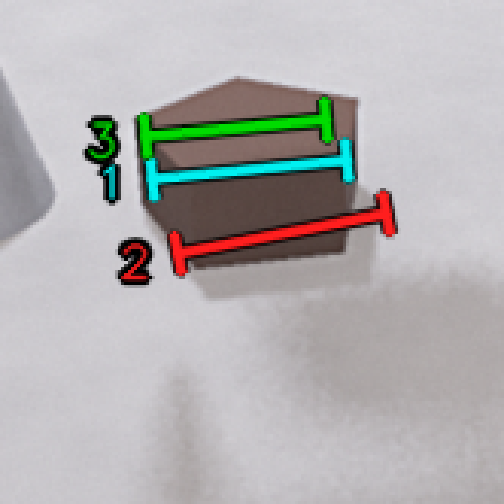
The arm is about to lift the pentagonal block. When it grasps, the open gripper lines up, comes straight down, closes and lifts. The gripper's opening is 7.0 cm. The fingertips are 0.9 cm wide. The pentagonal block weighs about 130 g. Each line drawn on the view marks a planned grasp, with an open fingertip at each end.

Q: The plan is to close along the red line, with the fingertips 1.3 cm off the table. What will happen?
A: A finger catches its edge, and pushes it aside.
